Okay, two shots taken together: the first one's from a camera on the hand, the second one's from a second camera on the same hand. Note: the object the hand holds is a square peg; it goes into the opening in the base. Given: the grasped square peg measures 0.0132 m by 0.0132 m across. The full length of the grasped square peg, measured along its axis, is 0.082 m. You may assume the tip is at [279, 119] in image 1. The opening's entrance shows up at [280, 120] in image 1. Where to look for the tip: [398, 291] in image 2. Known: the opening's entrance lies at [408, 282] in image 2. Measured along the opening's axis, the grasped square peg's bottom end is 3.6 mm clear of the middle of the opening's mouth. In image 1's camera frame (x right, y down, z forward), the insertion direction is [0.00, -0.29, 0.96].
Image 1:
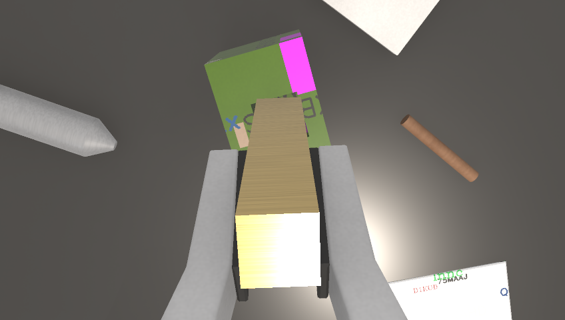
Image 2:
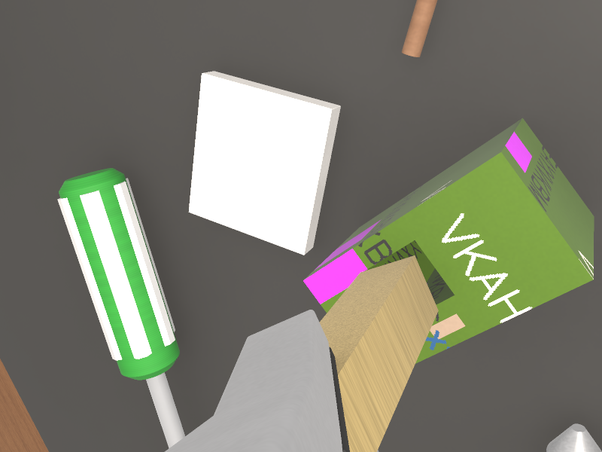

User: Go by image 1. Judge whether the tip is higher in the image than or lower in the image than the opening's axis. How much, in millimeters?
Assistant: higher, 1.2 mm

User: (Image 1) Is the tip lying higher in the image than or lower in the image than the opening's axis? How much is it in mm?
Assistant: higher, 1.2 mm

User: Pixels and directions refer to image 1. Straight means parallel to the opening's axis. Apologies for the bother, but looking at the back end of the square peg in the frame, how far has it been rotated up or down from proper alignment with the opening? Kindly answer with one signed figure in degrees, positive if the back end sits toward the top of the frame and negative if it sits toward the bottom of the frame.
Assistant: -3°

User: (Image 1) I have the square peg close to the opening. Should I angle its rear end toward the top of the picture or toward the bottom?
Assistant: Top

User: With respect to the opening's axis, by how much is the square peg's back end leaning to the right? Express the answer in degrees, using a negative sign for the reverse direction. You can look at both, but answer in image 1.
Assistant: 1

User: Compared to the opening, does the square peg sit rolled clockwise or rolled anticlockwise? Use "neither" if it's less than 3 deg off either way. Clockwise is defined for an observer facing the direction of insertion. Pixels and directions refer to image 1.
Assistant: clockwise

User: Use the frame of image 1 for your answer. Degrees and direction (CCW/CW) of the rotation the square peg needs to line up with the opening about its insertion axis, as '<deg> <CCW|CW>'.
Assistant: 14 CCW

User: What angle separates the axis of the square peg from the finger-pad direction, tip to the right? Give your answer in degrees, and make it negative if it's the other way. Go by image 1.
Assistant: 0

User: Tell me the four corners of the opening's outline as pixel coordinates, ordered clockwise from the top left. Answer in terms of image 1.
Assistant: [250, 104], [296, 91], [309, 136], [264, 148]

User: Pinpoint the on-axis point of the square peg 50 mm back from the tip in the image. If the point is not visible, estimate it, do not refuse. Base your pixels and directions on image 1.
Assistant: [279, 179]

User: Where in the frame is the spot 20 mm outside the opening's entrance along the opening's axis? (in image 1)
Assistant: [279, 136]

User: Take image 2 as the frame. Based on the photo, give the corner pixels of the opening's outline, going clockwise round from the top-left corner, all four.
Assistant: [364, 271], [414, 240], [454, 295], [401, 323]

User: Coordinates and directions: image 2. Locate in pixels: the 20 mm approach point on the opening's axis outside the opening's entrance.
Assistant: [380, 324]

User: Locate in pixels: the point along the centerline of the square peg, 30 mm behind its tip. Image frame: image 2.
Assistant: [356, 358]

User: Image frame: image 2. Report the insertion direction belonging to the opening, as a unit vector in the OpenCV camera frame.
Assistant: [0.42, -0.32, 0.85]

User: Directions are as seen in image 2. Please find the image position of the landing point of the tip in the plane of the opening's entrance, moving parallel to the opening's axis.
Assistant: [403, 284]

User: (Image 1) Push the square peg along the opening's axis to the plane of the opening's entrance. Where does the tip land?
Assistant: [279, 116]

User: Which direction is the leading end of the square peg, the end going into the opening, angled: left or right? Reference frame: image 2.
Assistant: left

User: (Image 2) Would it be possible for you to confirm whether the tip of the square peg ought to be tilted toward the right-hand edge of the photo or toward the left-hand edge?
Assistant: It ought to be tilted toward the right-hand edge.
